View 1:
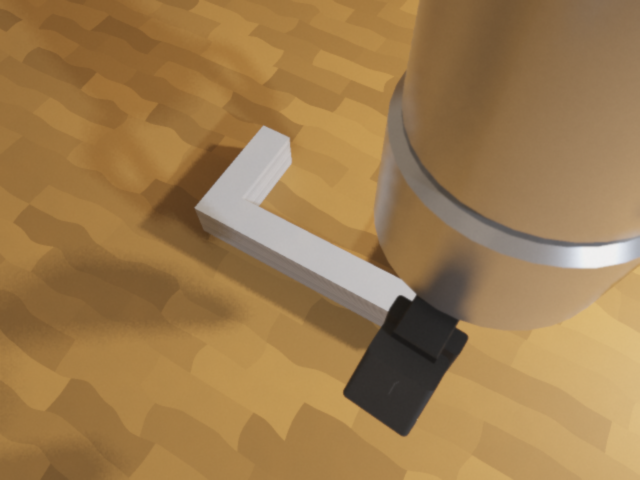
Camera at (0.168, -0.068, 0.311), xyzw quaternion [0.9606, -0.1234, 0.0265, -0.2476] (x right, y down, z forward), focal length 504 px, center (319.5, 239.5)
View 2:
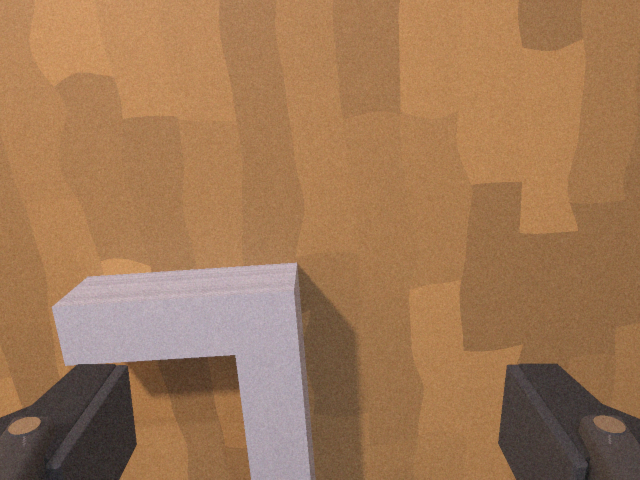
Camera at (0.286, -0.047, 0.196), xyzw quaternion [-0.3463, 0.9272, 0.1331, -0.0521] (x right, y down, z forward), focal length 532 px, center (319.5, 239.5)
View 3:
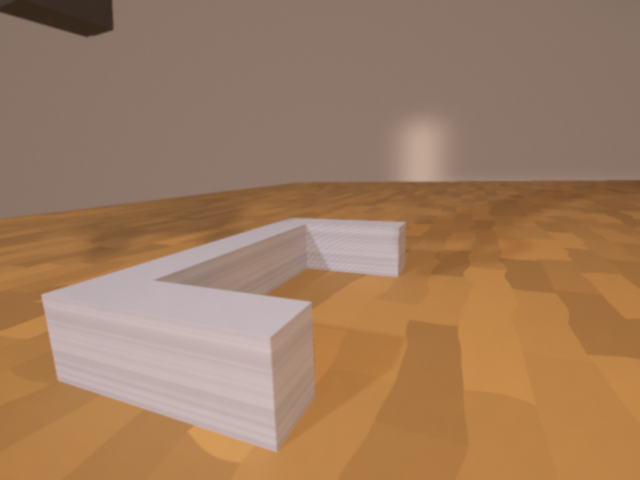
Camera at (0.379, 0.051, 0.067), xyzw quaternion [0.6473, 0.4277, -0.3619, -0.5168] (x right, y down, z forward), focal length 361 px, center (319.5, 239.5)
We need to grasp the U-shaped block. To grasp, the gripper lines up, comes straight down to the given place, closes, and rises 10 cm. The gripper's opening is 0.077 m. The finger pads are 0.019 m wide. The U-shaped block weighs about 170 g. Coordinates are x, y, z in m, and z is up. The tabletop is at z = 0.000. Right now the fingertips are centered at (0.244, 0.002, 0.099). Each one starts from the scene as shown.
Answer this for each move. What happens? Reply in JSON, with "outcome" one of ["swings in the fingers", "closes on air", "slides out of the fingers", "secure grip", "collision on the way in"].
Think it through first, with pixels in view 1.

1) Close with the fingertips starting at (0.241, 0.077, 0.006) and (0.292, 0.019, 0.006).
Open fingertips: (374, 252) and (477, 311)
Their height above the table: 0.006 m
Way in: clear.
The fingers overlap it by 0.024 m from their tips.
Width at the pads: 0.023 m
Once gripped, the pads press on it head-on.
Weight: about 170 g
Center of mass: (324, 242), 0.073 m horizontally from the middle of where it's gripped
The pads can hold that.
Answer: {"outcome": "secure grip"}

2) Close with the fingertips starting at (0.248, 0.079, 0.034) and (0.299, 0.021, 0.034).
Open fingertips: (388, 225) and (500, 287)
Their height above the table: 0.034 m
Way in: clear.
Between the pads: nothing. They close 0.005 m short of it.
Answer: {"outcome": "closes on air"}

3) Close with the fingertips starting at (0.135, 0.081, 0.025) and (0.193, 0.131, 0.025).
Open fingertips: (214, 271) and (286, 187)
Their height above the table: 0.025 m
Way in: clear.
The fingers overlap it by 0.005 m from their tips.
Width at the pads: 0.023 m
Once gripped, the pads press on it head-on.
Weight: about 170 g
Center of mass: (324, 242), 0.048 m horizontally from the middle of where it's gripped
The pads can hold that.
Answer: {"outcome": "secure grip"}

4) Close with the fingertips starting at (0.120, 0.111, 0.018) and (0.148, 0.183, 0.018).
Open fingertips: (186, 241) and (212, 150)
Their height above the table: 0.018 m
Way in: clear.
The fingers overlap it by 0.012 m from their tips.
They meet a corner or a slope.
That's too steep for friction to hold.
Answer: {"outcome": "slides out of the fingers"}

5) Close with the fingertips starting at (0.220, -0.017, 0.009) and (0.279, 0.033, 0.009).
Open fingertips: (389, 395) and (451, 294)
Their height above the table: 0.009 m
Way in: a finger hits the U-shaped block at (451, 277).
Answer: {"outcome": "collision on the way in"}

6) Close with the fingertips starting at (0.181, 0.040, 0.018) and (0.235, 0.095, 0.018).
Open fingertips: (301, 317) and (359, 222)
Their height above the table: 0.018 m
Way in: clear.
The fingers overlap it by 0.012 m from their tips.
Width at the pads: 0.022 m
Once gripped, the pads press on it head-on.
Weight: about 170 g
Center of mass: (324, 242), 0.022 m horizontally from the middle of where it's gripped
The pads can hold that.
Answer: {"outcome": "secure grip"}

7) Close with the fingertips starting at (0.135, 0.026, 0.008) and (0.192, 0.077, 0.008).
Open fingertips: (232, 362) and (304, 266)
Their height above the table: 0.008 m
Way in: a finger hits the U-shaped block at (293, 242).
Answer: {"outcome": "collision on the way in"}
